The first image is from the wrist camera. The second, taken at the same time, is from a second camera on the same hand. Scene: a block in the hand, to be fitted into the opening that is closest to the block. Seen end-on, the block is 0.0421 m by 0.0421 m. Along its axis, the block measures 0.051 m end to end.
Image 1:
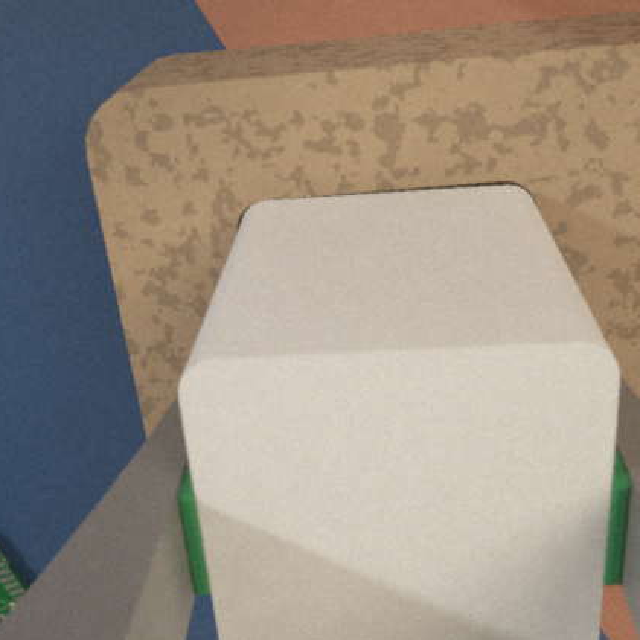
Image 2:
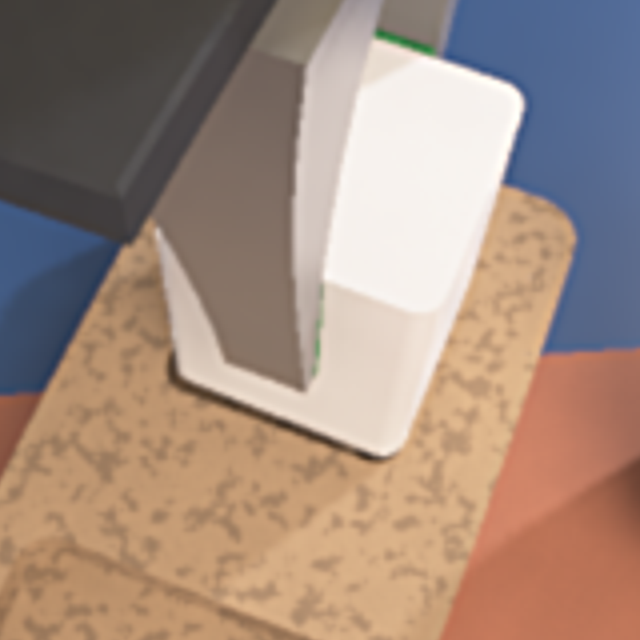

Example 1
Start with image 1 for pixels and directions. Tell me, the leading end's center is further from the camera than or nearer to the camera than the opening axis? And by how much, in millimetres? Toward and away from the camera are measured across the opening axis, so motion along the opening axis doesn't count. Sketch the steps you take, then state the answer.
Image 1: leading end at [391, 326], opening at [391, 328]
Image 2: leading end at [327, 317], opening at [318, 321]
Let g be the gap along the axis, d the offset away from image 1's camera, and s the offset to the right in image 1
s ≈ 0.0 mm
In image 1 it looks -0.2 mm out along the axis: 0.43 g + 0.9 d = -0.2
In image 2 it looks 1.5 mm across the axis (right is positive): -0.95 d - 0.32 s = 1.5
Solving: g = 2.8 mm, d = -1.6 mm
=> Nearer, 1.6 mm
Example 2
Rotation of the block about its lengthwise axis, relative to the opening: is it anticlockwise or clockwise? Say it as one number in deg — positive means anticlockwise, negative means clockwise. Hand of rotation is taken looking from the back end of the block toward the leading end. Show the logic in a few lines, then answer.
Across its leading end, its midline runs from [255, 333] to [531, 320]
Matched to the opening, that would run from [255, 335] to [531, 317]
So it's rolled about 1° clockwise
=> -1
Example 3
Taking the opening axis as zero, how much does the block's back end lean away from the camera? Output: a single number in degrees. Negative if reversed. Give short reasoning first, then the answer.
Leading end at [391, 326]
50 mm back along its center line: [401, 527]
If it were straight, that would be at [400, 530]
The difference has a component of 2.7 px nearer to the camera
At about 7.66 px/mm, that's 2.7 / 7.66 = 0.4 mm
Its back end leans asin(0.4 / 50) = 0° that way
=> 0
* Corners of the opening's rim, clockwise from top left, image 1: [232, 202], [537, 178], [534, 441], [268, 454]
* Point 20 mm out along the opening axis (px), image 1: [394, 391]
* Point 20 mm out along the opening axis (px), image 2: [323, 264]
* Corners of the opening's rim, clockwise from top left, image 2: [253, 189], [471, 265], [392, 471], [156, 382]
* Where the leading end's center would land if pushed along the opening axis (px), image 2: [326, 324]
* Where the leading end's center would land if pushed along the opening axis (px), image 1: [391, 319]
